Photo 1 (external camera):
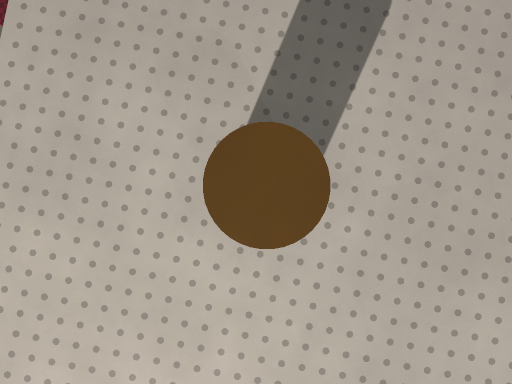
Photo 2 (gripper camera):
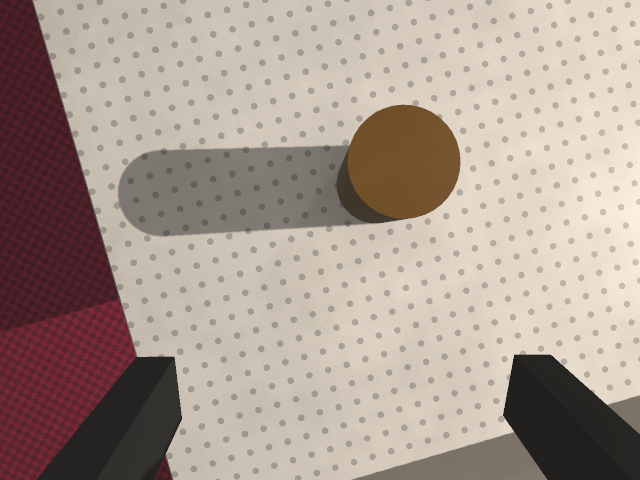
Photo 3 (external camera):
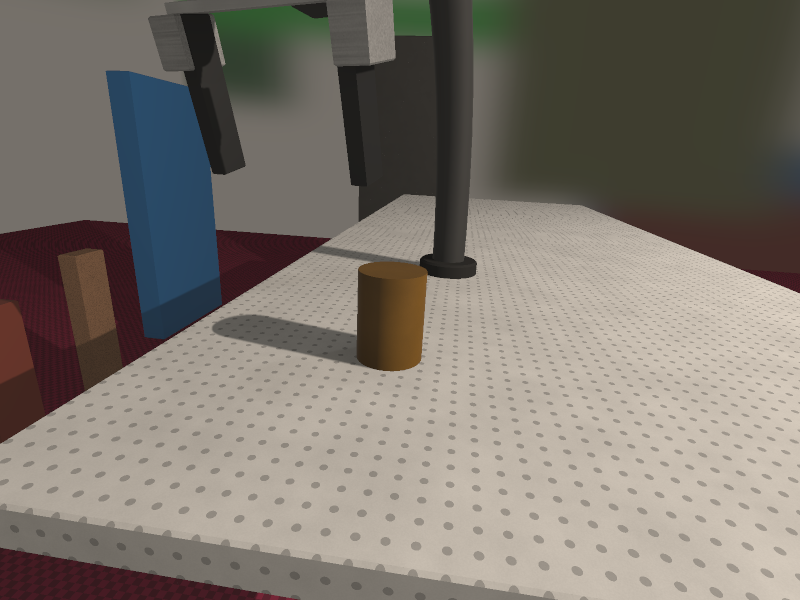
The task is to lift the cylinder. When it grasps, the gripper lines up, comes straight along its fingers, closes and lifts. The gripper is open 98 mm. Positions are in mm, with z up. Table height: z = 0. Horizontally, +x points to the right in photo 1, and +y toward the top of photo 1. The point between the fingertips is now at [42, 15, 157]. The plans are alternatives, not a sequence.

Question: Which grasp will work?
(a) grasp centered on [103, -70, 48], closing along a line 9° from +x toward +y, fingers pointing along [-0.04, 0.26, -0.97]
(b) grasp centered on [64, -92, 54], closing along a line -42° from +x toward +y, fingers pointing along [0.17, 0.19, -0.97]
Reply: (a)
